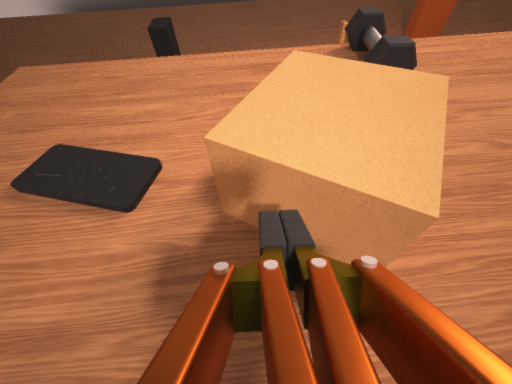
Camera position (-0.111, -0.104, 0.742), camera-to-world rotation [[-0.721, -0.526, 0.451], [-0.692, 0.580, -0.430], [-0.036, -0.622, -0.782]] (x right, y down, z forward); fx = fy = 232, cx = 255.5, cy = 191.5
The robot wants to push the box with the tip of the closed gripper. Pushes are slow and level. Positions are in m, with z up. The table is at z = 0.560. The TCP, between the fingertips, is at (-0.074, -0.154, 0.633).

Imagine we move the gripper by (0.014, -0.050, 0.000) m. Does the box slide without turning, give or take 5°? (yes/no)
yes

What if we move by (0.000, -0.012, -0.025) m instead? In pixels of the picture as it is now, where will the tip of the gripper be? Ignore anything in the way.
(289, 235)

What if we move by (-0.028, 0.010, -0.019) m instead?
(305, 290)

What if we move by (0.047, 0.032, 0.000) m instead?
(178, 216)

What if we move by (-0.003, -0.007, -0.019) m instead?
(289, 239)
